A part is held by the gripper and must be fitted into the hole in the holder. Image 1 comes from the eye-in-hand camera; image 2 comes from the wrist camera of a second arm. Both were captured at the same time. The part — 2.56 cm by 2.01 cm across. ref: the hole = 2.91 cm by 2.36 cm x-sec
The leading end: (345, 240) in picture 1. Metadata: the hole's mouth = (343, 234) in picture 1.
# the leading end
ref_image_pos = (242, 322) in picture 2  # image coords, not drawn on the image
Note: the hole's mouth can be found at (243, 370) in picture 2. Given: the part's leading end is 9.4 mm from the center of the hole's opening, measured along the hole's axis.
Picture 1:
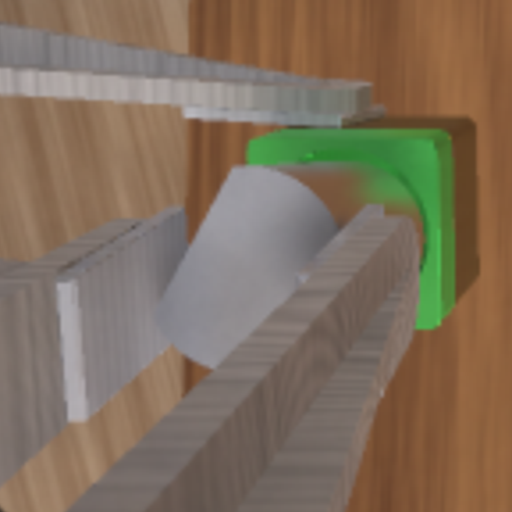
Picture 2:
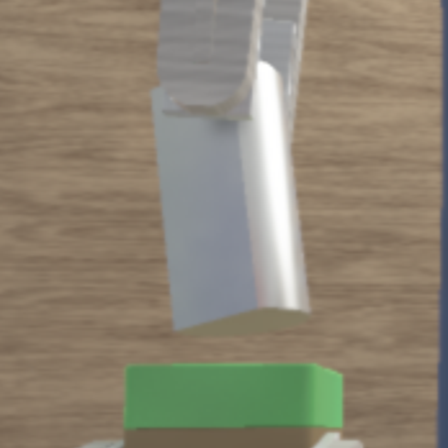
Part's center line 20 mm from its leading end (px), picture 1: (310, 250)
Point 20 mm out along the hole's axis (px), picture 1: (304, 261)
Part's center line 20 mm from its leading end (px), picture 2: (232, 223)
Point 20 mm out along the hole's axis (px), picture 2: (245, 266)
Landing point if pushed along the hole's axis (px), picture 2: (242, 371)
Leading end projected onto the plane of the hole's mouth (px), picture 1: (362, 228)
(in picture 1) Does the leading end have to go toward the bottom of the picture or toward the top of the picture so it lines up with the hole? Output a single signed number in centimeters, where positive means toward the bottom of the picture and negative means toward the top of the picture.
+0.1
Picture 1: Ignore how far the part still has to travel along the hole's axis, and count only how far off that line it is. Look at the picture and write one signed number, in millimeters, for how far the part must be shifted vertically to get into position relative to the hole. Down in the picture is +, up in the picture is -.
+1 mm
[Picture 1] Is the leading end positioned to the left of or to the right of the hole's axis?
Right
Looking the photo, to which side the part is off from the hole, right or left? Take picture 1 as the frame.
Right
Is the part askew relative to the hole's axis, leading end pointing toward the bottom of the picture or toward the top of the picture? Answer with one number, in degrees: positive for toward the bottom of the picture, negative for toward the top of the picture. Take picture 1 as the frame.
+8
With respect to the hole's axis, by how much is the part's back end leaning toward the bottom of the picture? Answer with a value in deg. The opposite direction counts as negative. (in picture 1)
-8
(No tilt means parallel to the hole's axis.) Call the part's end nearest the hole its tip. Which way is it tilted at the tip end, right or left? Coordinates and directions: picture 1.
left
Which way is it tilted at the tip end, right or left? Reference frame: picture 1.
left
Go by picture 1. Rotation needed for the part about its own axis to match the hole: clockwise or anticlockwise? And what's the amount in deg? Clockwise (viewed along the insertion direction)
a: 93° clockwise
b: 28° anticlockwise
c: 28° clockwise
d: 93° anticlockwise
b
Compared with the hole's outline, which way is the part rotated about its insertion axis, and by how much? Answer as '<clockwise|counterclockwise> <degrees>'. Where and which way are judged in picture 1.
clockwise 28
